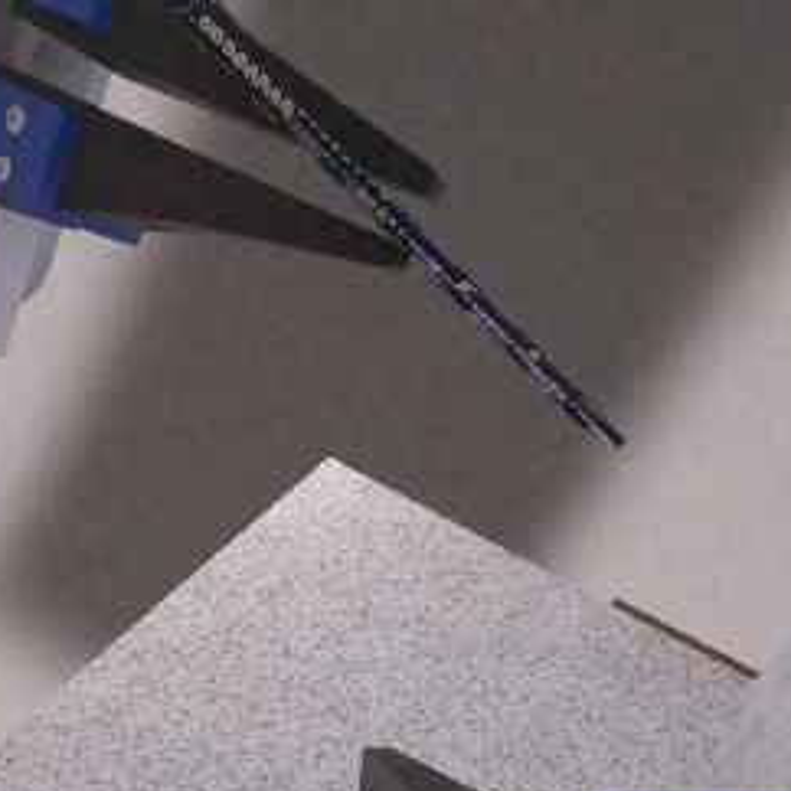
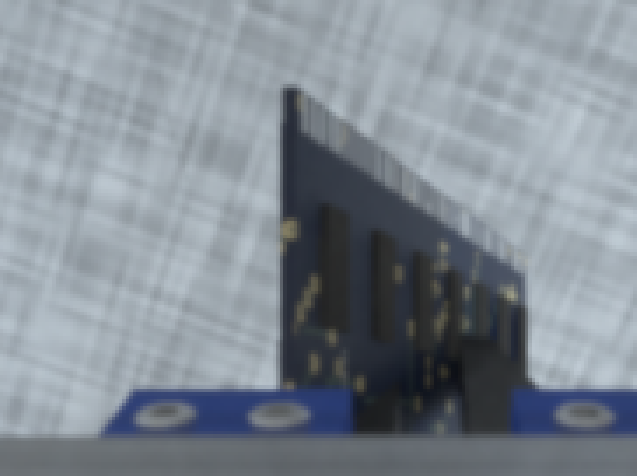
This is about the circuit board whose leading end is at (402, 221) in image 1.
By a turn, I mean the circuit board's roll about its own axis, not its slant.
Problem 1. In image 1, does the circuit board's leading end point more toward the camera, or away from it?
toward
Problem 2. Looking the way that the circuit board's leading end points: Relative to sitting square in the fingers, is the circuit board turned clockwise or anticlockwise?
anticlockwise
